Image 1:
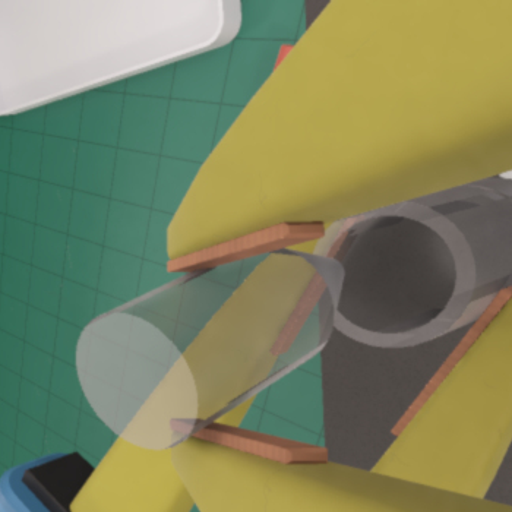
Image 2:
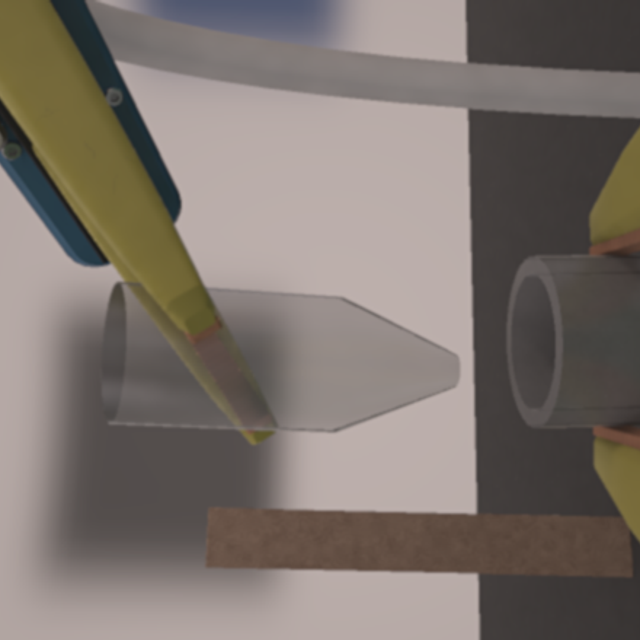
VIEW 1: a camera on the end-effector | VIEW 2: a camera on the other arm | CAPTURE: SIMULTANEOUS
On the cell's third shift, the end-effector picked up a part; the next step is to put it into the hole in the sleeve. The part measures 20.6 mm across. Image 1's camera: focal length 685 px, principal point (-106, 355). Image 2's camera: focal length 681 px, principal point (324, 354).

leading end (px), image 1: (328, 271)
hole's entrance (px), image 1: (384, 275)
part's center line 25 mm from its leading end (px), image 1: (242, 319)
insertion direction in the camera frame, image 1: [0.85, -0.22, 0.47]
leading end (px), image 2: (455, 370)
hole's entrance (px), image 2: (531, 342)
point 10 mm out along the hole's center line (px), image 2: (466, 343)
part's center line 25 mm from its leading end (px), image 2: (294, 362)
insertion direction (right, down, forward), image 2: [1.00, -0.02, 0.02]
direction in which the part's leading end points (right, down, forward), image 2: [0.99, 0.06, 0.14]
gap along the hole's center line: 12 mm
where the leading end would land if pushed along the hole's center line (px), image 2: (530, 369)
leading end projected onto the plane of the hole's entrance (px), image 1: (364, 261)

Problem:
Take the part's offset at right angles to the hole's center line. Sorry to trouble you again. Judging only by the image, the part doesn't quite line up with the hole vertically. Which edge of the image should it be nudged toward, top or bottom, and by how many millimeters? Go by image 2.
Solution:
Top, 4 mm

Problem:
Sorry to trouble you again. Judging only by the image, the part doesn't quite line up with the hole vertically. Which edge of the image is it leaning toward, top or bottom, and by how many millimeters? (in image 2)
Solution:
Bottom, 4 mm

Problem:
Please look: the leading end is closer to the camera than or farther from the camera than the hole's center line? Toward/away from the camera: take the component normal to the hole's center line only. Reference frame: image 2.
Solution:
farther

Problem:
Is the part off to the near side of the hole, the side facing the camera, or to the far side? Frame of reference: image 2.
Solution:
far

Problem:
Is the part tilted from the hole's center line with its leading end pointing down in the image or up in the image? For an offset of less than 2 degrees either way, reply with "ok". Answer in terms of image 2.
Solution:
down

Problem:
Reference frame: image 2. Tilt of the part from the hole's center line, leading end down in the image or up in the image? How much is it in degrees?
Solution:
4.4 degrees down

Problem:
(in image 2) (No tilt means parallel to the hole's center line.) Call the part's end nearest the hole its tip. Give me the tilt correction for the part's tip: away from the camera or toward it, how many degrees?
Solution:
Toward the camera, 6.8°

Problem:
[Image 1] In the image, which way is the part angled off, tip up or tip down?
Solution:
Tip up
